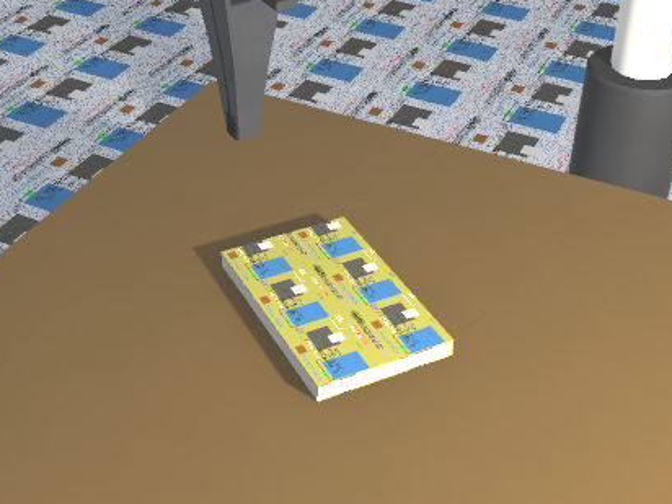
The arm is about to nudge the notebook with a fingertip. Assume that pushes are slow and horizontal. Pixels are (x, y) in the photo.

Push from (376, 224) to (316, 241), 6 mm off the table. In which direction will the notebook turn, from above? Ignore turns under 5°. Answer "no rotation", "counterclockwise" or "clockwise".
counterclockwise
